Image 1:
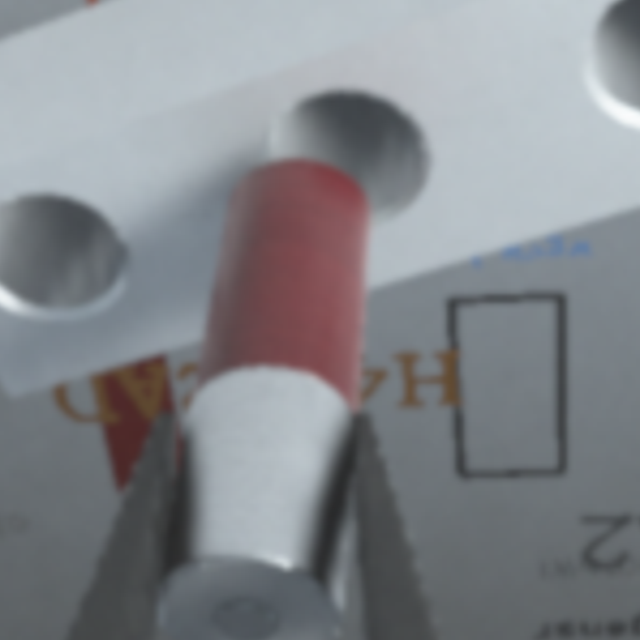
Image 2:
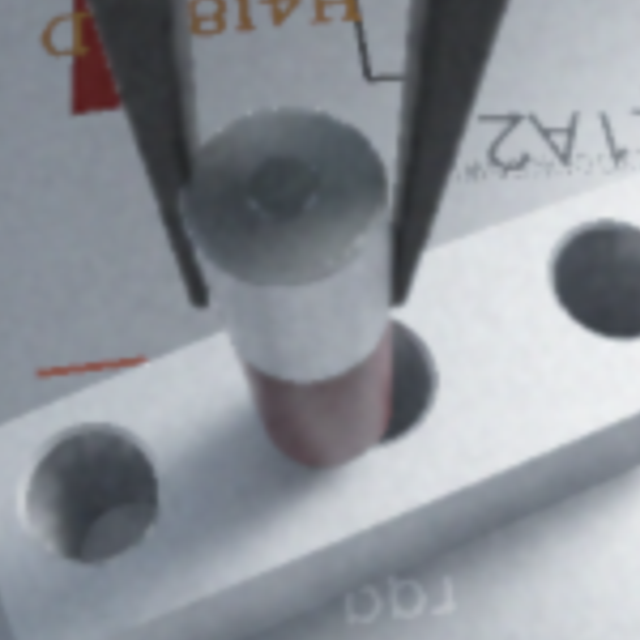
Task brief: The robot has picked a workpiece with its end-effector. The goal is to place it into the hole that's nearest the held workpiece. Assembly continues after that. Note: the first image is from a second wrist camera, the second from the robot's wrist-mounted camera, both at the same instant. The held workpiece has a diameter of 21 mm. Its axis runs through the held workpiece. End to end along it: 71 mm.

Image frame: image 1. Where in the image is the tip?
(299,213)
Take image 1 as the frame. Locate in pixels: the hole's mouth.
(344,160)
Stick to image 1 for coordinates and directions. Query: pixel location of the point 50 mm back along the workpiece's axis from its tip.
(265,477)
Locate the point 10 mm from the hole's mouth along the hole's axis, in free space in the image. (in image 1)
(343,200)
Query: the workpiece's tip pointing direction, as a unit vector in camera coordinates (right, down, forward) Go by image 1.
[0.08, -0.62, 0.78]
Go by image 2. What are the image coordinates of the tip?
(325,405)
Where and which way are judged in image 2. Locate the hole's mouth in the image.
(363,379)
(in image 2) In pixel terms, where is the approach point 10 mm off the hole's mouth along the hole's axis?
(364,354)
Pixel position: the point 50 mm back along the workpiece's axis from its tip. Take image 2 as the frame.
(300,273)
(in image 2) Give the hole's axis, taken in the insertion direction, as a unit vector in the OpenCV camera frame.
[0.04, 0.28, 0.96]
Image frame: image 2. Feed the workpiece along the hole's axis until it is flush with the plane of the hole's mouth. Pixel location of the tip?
(325,415)
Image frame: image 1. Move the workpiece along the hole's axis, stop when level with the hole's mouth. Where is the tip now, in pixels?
(301,195)
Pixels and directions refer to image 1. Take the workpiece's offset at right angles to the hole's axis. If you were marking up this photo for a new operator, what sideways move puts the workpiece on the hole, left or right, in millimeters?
Right, 6.1 mm
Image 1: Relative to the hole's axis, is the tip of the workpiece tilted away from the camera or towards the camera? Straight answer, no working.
towards
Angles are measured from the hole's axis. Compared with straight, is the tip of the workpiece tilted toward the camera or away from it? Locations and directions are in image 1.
The tip is tilted 4° toward the camera.
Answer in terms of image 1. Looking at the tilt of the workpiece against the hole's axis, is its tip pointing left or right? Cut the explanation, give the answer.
right
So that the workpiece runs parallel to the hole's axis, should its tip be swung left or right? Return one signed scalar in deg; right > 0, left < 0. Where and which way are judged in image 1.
-2
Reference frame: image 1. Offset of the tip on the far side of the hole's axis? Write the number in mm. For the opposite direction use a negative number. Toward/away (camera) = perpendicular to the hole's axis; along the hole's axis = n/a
6.5
